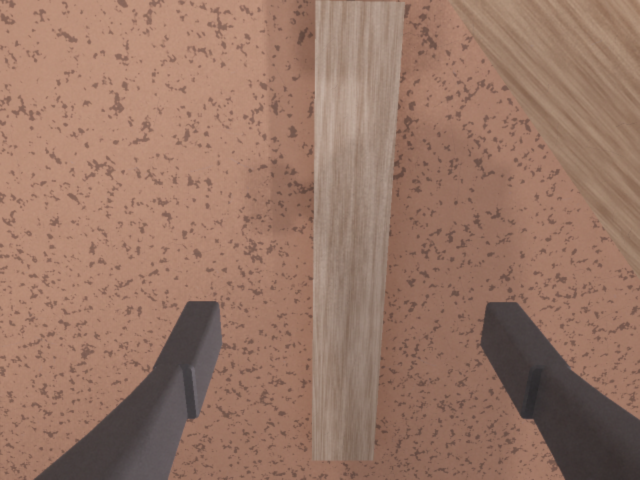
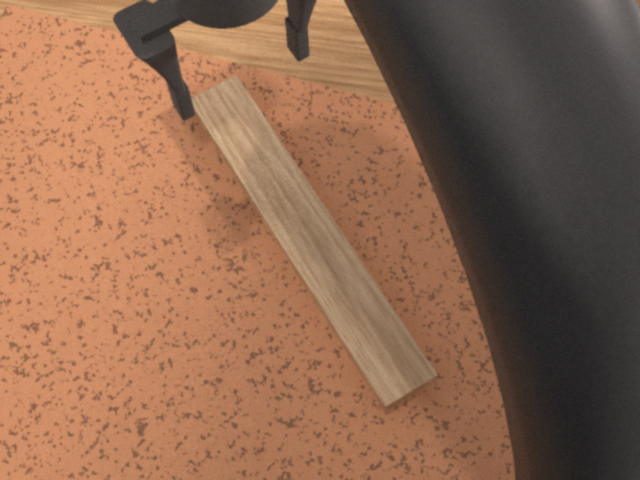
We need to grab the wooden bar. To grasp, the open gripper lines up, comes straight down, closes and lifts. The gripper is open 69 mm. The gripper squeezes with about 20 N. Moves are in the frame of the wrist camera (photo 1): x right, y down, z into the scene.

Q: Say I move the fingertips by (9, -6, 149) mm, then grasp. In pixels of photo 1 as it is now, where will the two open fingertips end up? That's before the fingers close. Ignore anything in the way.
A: (289, 267) and (409, 268)

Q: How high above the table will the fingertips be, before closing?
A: 6 mm

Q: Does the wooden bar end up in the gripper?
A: Yes
